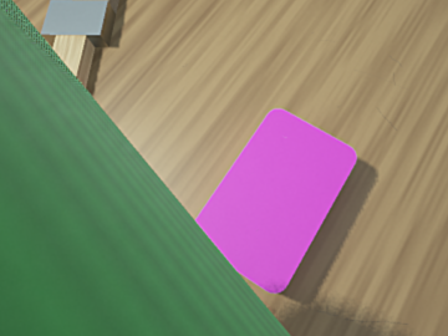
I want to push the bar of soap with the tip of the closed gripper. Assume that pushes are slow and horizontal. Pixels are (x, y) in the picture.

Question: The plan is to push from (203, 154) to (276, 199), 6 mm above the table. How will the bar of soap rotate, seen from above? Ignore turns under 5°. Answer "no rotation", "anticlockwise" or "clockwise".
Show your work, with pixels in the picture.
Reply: In the picture, it goes mostly right.
The center of mass is at (276, 197).
The push's line passes through the center of mass.
Pushing right, through the center of mass, slides it with almost no turn.
Answer: no rotation
